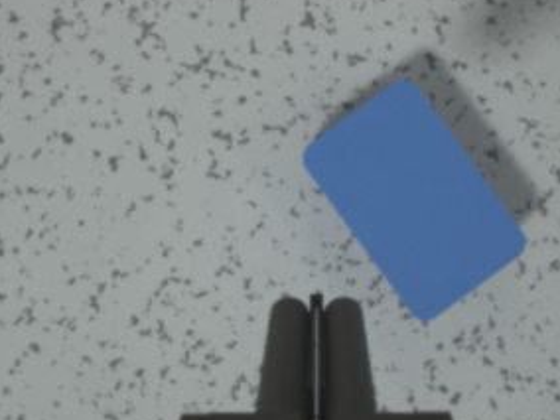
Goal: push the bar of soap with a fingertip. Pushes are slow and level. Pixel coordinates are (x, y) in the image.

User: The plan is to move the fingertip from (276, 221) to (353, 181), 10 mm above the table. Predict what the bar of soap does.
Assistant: It slides, and turns clockwise by about 20° (seen from above).
